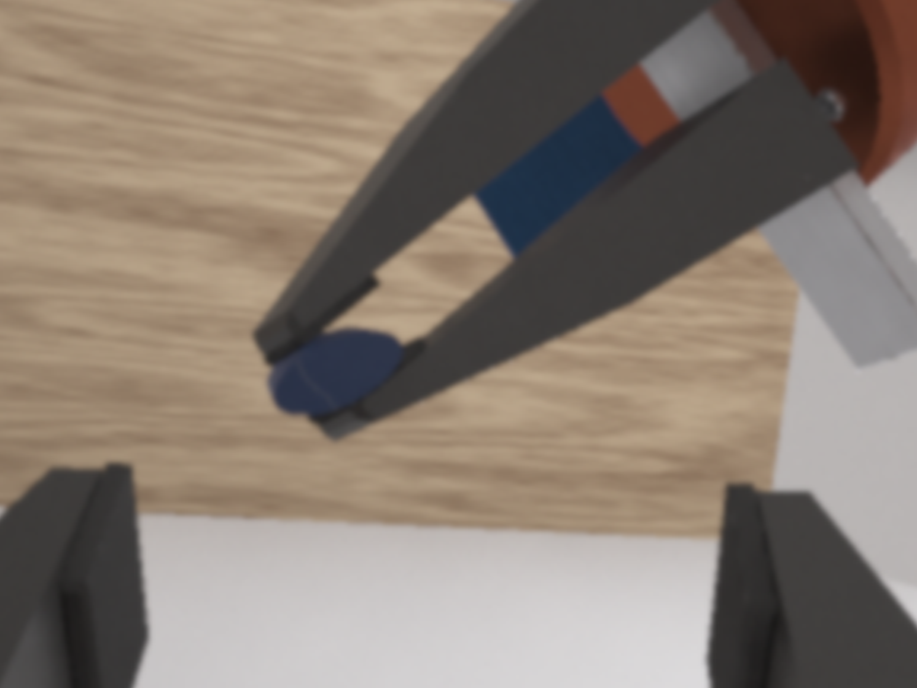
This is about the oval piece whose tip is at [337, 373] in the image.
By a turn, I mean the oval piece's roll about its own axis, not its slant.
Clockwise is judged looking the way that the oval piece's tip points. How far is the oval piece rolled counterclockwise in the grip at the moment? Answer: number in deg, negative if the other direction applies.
11.5
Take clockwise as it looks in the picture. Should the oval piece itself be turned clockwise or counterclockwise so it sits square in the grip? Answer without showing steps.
Counterclockwise
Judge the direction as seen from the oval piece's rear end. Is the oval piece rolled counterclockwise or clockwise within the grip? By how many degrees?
11.5° counterclockwise
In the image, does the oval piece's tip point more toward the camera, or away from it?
Toward
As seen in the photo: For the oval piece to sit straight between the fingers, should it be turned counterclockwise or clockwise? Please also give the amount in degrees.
11.5° counterclockwise
